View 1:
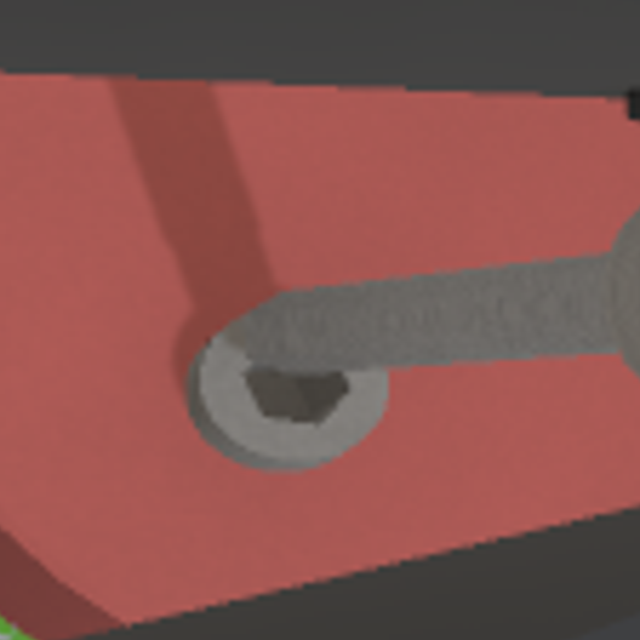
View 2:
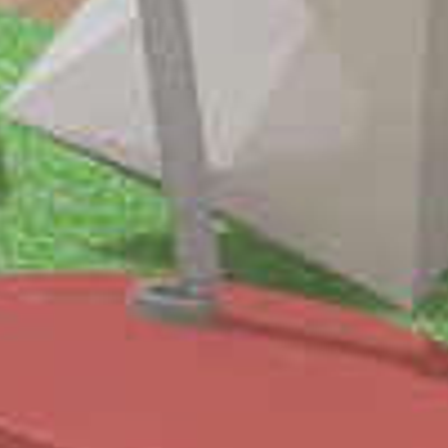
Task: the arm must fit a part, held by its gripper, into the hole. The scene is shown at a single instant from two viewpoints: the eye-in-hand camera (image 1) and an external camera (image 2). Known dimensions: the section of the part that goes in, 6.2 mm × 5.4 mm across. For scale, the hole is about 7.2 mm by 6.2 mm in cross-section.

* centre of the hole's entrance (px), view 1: [298, 381]
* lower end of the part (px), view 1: [283, 333]
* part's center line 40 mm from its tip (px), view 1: [604, 303]
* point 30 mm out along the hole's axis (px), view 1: [478, 245]
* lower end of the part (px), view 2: [200, 281]
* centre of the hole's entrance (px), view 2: [173, 292]
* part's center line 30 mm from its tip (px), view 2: [170, 68]
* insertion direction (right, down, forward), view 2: [-0.15, 0.95, 0.27]
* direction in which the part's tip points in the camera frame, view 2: [0.13, 0.96, 0.25]
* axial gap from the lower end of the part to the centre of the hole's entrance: 2.0 mm
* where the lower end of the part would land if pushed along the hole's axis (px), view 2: [198, 295]
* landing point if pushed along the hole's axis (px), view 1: [273, 341]

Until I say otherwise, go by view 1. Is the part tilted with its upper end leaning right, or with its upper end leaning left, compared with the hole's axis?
right

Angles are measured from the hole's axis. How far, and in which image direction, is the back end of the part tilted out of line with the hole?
11° to the right

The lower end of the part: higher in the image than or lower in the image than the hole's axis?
higher

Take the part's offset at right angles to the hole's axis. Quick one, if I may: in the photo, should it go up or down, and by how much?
Down, 2.3 mm

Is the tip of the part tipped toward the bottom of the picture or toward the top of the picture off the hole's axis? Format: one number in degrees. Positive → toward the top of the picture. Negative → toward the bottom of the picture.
+12

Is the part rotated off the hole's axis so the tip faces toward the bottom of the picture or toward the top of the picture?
up

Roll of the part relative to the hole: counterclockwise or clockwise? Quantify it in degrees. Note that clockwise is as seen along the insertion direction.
clockwise, 11°

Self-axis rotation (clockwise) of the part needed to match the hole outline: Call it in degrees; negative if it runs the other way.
-11
